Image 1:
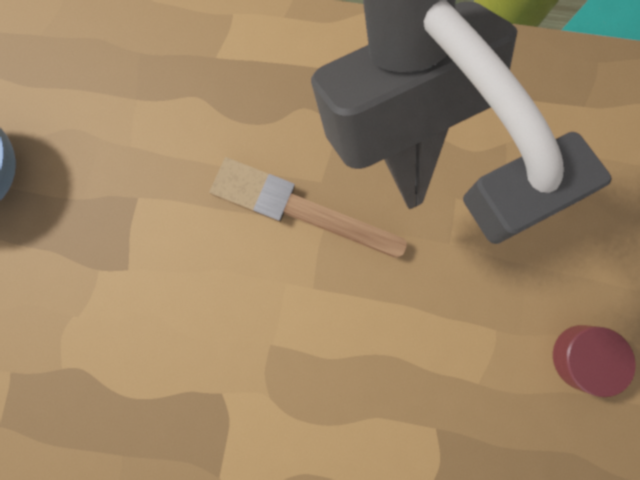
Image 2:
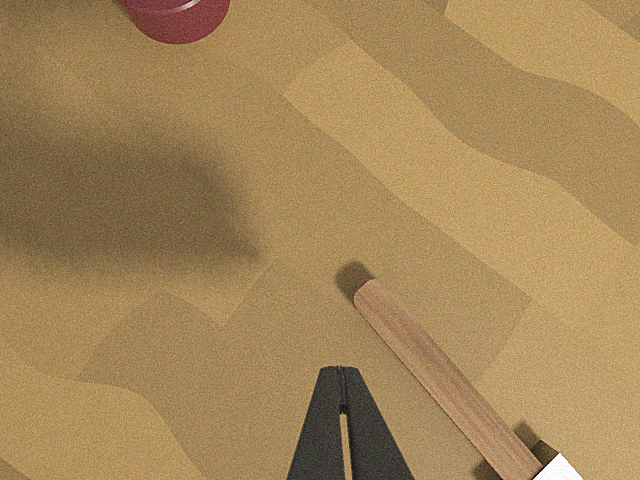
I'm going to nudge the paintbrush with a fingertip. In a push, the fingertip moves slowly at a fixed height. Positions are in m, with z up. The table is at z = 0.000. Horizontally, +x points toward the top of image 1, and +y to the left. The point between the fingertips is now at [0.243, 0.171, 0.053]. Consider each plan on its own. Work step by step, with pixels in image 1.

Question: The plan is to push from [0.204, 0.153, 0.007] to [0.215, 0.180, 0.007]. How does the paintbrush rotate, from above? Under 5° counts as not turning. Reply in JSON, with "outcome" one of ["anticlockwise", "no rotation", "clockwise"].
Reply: Center of mass: [294, 206]
Path: [424, 258] to [394, 246]
The line of the push goes through the center of mass.
That leaves almost no lever to turn it.
Answer: {"outcome": "no rotation"}

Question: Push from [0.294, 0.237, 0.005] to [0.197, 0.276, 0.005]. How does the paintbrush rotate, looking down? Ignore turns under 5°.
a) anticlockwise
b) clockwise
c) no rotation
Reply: Center of mass: [294, 206]
Path: [333, 165] to [291, 266]
Looking along the push, its line passes 0.019 m left of the center of mass.
Pushing on the left turns it clockwise.
Answer: b

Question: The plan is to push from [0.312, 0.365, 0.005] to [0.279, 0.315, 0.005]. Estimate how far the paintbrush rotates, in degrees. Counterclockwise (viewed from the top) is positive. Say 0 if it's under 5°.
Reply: Center of mass: [294, 206]
Path: [199, 147] to [251, 180]
Looking along the push, its line passes 0.001 m right of the center of mass.
That leaves almost no lever to turn it.
Answer: 0
